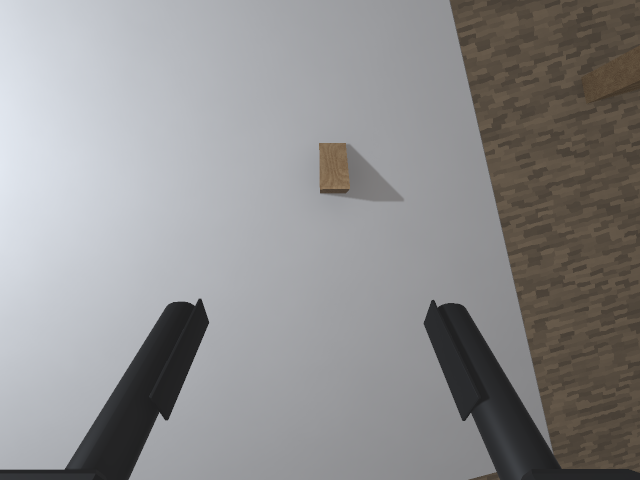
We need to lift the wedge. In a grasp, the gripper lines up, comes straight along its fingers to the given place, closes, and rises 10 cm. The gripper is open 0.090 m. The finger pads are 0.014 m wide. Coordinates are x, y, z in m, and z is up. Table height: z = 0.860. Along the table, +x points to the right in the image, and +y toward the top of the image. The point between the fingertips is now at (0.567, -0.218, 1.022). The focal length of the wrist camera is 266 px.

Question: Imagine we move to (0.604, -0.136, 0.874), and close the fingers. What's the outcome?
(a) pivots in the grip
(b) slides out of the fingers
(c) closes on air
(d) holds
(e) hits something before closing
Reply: d
